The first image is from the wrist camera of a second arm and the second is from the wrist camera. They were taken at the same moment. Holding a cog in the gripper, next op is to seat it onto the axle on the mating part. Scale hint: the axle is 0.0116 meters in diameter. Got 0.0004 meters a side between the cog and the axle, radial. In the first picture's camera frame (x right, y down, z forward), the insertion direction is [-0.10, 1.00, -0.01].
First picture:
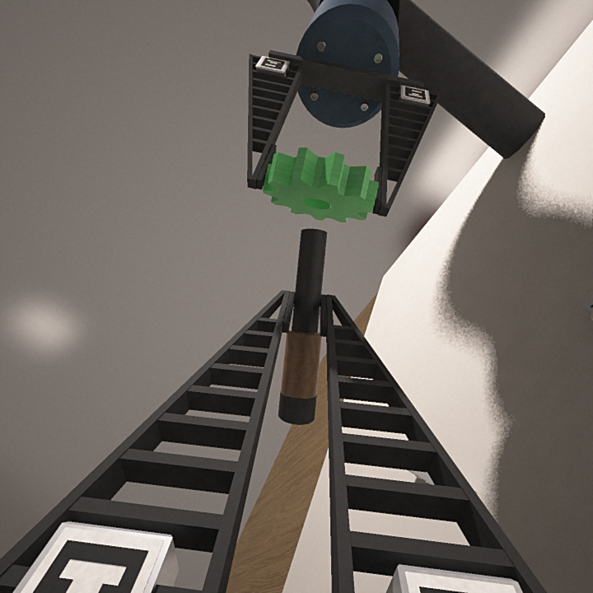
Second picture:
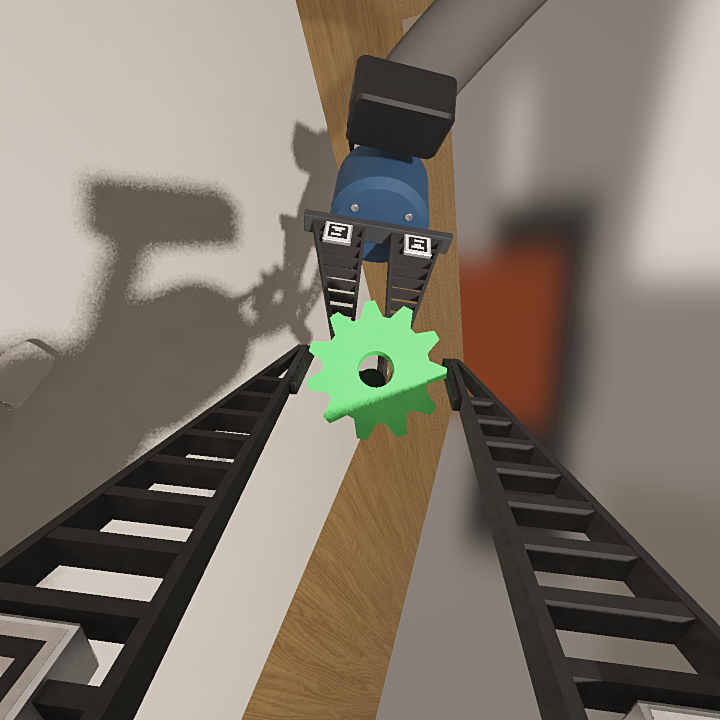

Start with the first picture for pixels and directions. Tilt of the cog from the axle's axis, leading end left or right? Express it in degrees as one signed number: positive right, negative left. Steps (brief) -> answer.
Leading end at (316, 204)
10 mm back along its center line: (321, 181)
If it were straight, that would be at (319, 180)
The difference has a component of 2.7 px right
At about 2.34 px/mm, that's 2.7 / 2.34 = 1.2 mm
Its tail end leans asin(1.2 / 10) = 7° that way, so its leading end points left
Final answer: -7

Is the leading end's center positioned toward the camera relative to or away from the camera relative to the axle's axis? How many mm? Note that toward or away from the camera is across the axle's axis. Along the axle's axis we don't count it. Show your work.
Leading end at (316, 204), axle at (314, 232)
Gap along the axis ≈ 11.2 mm
Pushed straight on, it lands at (314, 230)
Its miss has a component of 2.0 px toward the camera
Scale that way ≈ 0.56 px/mm
Offset = 2.0 / 0.56 = 3.6 mm
Final answer: Toward, 3.6 mm

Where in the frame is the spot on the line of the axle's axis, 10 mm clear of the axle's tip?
(316, 209)

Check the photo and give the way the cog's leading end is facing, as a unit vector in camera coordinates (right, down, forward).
[-0.21, 0.98, -0.01]

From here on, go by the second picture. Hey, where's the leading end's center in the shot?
(375, 371)

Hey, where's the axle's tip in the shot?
(371, 382)

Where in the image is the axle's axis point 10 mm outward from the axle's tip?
(374, 381)

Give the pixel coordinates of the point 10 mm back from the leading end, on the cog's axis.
(375, 369)

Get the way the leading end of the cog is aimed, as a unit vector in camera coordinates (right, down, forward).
[0.04, 0.11, 0.99]

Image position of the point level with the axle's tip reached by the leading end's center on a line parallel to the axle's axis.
(372, 373)
